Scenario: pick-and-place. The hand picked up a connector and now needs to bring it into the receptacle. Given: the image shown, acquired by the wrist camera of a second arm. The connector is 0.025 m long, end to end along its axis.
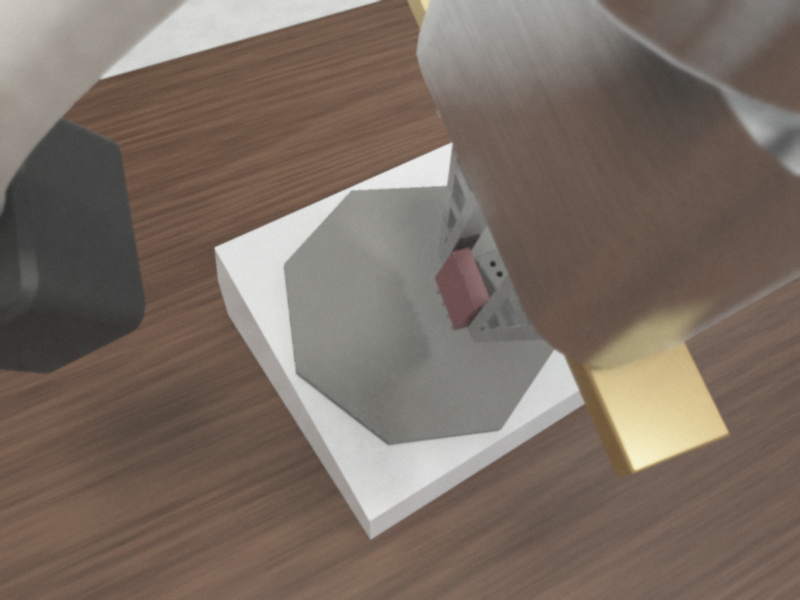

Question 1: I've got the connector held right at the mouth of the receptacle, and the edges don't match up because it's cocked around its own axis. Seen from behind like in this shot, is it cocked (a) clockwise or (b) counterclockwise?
a
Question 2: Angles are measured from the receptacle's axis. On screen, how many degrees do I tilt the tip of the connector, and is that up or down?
2°, down
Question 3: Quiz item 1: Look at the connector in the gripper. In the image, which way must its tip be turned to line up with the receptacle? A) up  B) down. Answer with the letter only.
B
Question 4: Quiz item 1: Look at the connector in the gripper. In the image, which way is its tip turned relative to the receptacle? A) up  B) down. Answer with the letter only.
A
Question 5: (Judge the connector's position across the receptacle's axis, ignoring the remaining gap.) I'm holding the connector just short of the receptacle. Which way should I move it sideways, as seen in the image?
Right.
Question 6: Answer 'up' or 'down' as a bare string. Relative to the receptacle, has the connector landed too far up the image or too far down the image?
down
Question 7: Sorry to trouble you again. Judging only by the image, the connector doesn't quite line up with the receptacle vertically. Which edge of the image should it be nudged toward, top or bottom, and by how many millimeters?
Top, 10.4 mm
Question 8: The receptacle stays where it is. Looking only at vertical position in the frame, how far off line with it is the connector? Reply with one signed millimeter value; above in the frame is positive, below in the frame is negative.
-10.4 mm
